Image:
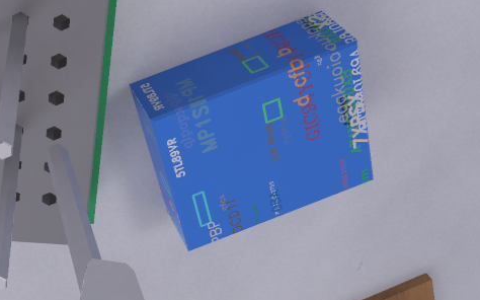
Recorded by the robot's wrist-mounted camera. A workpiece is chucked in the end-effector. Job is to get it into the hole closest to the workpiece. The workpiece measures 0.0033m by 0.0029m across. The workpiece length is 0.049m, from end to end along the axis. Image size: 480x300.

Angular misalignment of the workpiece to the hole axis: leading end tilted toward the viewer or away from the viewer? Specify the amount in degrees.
9° away
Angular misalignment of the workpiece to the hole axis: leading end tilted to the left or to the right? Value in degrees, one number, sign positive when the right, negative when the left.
-8
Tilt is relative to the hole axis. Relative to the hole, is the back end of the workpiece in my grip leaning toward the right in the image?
Yes
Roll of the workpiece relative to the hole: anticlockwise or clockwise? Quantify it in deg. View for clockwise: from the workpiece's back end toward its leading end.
6° clockwise
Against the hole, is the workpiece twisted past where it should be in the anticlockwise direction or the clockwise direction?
clockwise
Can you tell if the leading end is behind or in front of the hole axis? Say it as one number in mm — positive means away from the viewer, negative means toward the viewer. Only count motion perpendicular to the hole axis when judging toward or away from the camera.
+1
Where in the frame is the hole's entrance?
[61, 22]
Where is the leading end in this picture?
[56, 152]
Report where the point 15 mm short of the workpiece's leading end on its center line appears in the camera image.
[70, 201]
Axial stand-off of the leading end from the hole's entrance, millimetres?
43 mm
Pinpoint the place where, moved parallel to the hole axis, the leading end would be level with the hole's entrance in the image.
[60, 28]
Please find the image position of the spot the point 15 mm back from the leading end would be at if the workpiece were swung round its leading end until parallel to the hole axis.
[54, 217]
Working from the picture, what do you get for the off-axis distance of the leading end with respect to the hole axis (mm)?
1
